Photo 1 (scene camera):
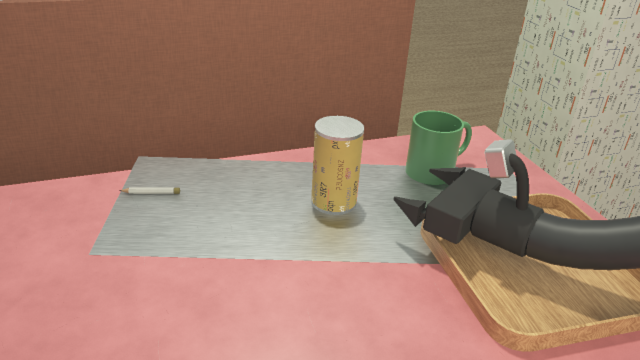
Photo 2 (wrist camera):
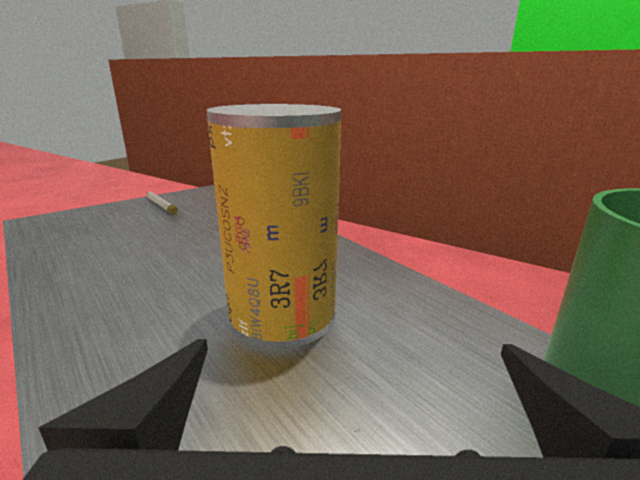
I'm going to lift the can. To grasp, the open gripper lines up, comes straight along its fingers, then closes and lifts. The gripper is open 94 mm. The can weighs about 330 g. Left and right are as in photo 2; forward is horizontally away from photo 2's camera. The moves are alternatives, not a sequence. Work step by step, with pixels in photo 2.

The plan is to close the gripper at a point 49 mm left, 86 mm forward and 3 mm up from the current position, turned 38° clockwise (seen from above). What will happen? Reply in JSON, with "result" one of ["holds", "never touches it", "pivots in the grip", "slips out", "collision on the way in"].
Open fingertips: [194, 214] and [316, 259]
Their height above the table: 61 mm
Way in: clear.
The fingers overlap it by 11 mm from their tips.
They meet a corner or a slope.
That's too steep for friction to hold.
Answer: {"result": "slips out"}

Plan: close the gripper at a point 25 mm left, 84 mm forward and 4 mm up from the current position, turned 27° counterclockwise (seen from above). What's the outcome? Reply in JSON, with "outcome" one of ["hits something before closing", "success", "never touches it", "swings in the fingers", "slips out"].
Open fingertips: [199, 249] and [369, 219]
Their height above the table: 63 mm
Way in: clear.
The fingers overlap it by 12 mm from their tips.
They meet a corner or a slope.
That's too steep for friction to hold.
Answer: {"outcome": "slips out"}
